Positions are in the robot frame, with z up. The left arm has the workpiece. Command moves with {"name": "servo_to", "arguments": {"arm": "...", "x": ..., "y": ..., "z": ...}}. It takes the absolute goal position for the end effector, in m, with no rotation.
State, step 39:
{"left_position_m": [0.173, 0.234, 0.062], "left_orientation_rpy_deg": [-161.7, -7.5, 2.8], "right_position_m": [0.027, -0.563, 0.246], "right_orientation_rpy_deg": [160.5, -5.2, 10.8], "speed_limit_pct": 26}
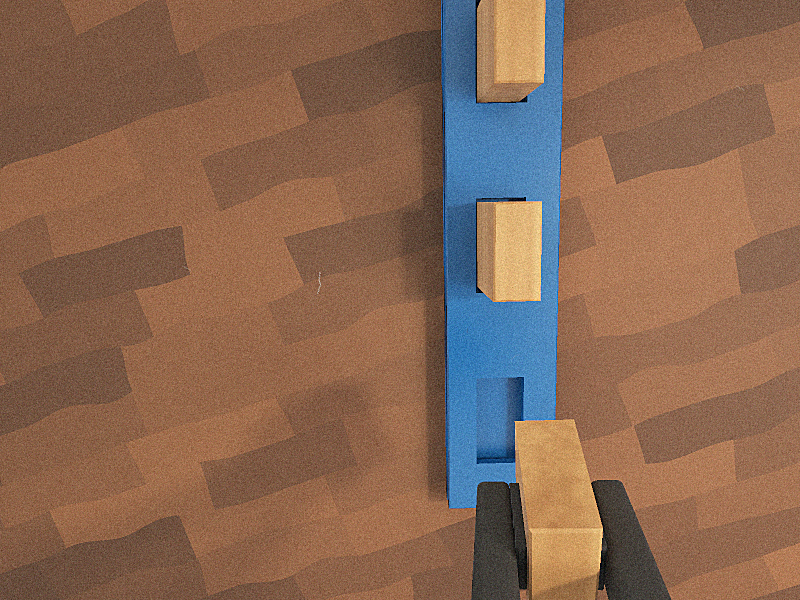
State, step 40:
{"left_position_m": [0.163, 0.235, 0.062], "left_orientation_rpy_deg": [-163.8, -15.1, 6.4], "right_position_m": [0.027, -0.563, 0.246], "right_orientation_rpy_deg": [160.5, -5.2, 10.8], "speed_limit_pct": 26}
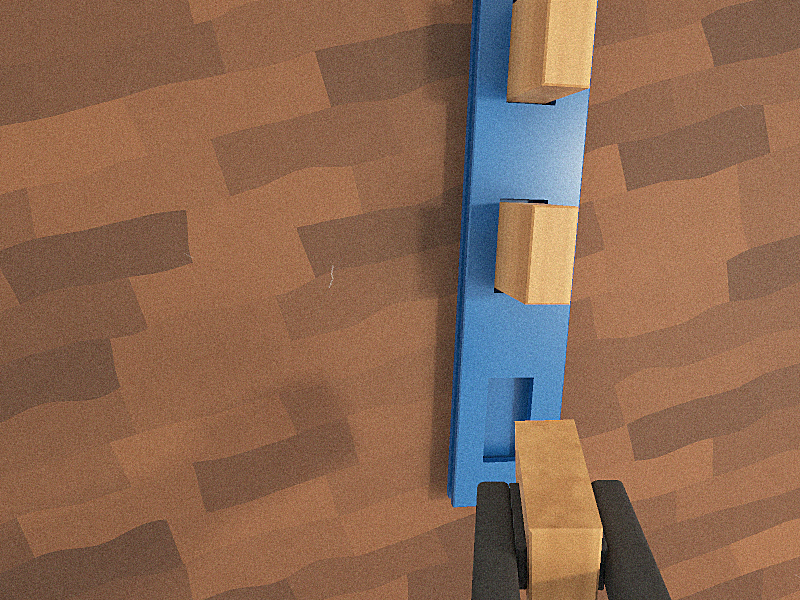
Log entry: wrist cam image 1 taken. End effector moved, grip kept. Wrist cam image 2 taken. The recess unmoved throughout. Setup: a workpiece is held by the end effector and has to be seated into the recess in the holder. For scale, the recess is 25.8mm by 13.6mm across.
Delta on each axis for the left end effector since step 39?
[-0.010, 0.001, 0.000]

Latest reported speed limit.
26%

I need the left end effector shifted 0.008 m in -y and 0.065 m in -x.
{"name": "servo_to", "arguments": {"arm": "left", "x": 0.098, "y": 0.227, "z": 0.062}}
